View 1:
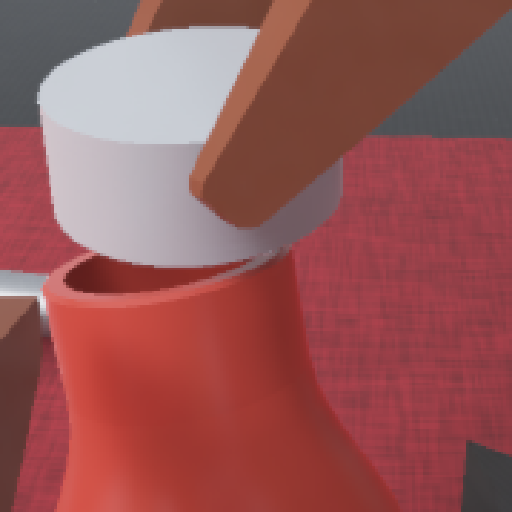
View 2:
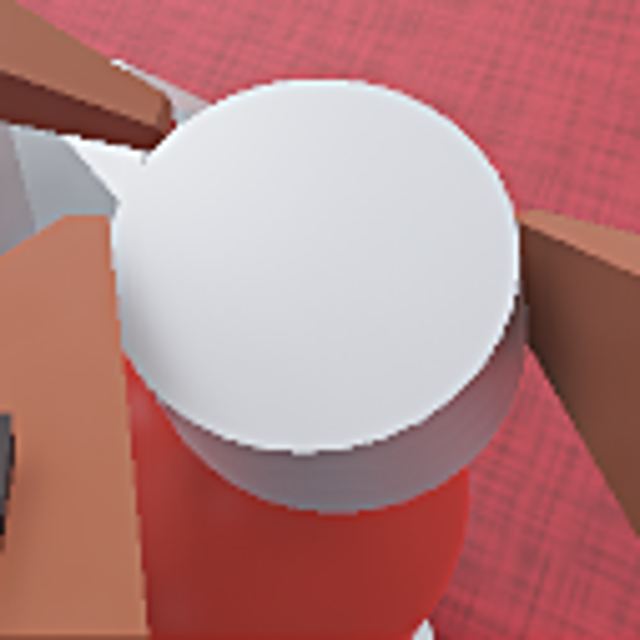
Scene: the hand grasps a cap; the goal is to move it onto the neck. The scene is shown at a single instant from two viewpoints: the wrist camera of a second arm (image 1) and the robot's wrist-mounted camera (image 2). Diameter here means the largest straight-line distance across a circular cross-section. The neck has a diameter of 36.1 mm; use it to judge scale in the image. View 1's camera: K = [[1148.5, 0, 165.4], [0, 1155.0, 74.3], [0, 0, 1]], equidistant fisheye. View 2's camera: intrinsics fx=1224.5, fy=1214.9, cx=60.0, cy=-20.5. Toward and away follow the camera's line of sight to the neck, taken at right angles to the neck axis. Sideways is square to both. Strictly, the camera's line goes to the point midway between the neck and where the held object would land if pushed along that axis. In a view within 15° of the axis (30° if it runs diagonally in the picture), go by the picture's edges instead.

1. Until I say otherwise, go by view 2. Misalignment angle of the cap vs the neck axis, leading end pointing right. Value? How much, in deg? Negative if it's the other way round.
+16
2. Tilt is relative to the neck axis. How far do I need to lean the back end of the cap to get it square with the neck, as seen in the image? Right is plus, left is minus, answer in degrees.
16°
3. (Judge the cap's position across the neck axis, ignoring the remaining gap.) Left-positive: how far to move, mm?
2.3 mm
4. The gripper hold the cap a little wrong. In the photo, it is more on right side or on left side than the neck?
Right side
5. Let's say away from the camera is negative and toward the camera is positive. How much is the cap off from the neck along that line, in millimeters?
+6.3 mm
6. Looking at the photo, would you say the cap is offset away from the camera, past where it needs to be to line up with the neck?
No
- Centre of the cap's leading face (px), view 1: [198, 192]
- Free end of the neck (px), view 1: [165, 259]
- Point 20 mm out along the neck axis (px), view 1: [138, 122]
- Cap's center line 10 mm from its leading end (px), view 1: [192, 128]
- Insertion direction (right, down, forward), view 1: [0.19, 0.98, 0.10]
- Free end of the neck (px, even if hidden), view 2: [313, 299]
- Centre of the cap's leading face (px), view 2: [328, 320]
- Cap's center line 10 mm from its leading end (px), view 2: [313, 279]
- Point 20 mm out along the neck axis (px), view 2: [337, 214]
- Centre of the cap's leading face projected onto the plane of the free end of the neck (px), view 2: [318, 352]
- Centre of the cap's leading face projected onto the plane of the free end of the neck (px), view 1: [208, 248]
